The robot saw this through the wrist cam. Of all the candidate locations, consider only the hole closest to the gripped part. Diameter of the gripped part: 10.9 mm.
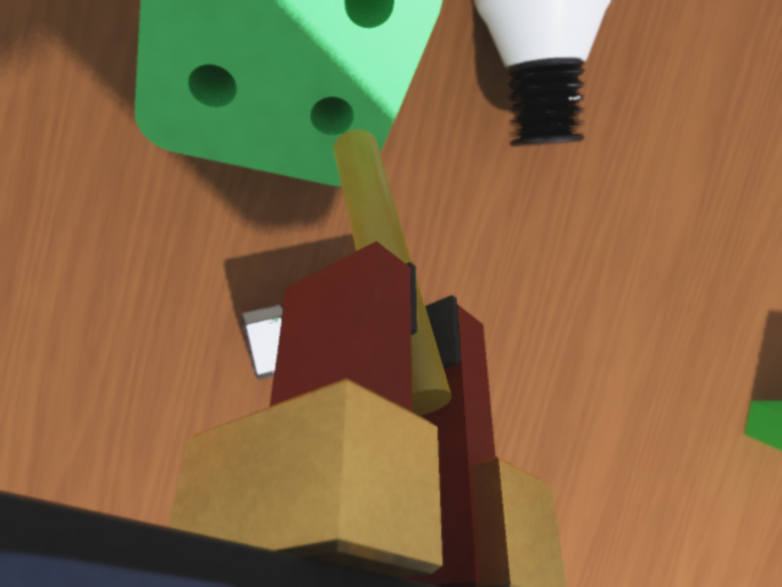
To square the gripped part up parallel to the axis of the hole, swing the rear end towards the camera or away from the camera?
towards

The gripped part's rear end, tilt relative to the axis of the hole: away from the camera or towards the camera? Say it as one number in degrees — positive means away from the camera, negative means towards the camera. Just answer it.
6

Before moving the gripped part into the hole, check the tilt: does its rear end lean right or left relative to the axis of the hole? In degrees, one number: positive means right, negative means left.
5

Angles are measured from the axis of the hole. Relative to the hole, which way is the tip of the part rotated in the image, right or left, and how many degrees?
Left, 5 degrees

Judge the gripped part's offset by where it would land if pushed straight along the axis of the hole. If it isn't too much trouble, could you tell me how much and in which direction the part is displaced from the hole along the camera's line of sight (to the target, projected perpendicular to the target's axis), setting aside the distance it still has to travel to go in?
0.8 mm away from the camera

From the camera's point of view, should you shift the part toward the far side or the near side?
The near side
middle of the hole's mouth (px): [332, 116]
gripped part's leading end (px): [355, 147]
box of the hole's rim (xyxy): [310, 96, 354, 135]
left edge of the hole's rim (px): [310, 118]
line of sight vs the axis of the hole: 33°
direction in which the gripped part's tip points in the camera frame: [-0.21, -0.81, 0.55]
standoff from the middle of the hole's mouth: 13.2 mm
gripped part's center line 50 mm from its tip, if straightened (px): [376, 304]
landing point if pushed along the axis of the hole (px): [351, 117]
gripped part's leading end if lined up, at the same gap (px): [335, 146]
